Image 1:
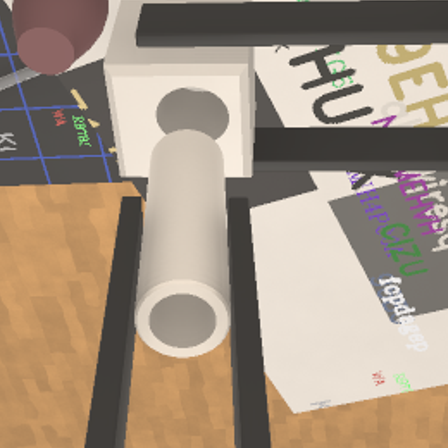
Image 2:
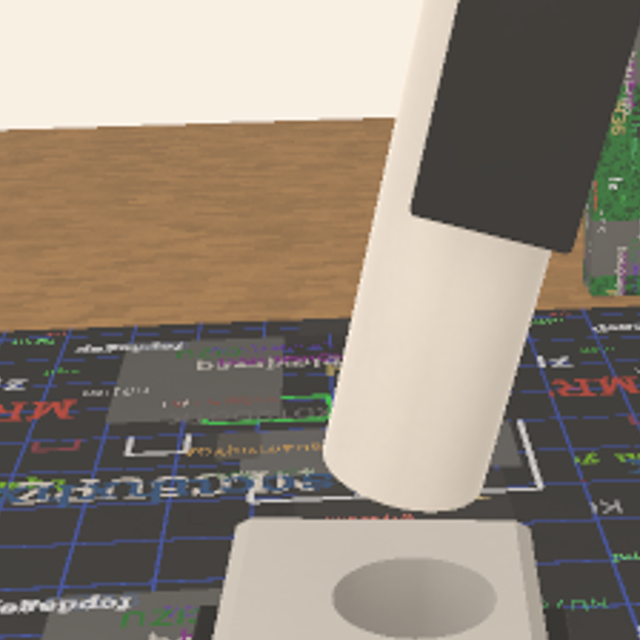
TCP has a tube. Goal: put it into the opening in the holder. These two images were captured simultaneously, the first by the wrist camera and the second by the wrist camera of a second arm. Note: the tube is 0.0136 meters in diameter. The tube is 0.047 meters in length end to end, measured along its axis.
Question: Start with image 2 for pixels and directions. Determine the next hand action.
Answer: Tilt the tube's back end 12° left and 5° away from the camera, pivoting on its tip. Move the tube 1 mm right. Then push it straight in.
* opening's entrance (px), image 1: (192,117)
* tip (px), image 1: (187,162)
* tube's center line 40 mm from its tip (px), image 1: (183,291)
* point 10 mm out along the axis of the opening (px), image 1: (188,149)
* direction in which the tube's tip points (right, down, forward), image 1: [-0.01, -0.46, 0.89]
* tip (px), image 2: (403,466)
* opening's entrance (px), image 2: (414,596)
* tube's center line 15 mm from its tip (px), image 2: (445,301)
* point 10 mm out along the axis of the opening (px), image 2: (415,492)
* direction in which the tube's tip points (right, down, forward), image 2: [-0.23, 0.81, 0.54]
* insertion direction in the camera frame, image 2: [-0.02, 0.88, 0.48]
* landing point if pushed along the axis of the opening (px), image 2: (402,596)
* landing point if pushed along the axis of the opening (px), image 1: (192,121)
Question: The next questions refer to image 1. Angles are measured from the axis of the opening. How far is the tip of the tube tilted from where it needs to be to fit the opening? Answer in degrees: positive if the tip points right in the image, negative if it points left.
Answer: -3°
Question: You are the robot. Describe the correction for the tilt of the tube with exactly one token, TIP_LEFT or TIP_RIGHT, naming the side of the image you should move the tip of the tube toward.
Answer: TIP_RIGHT
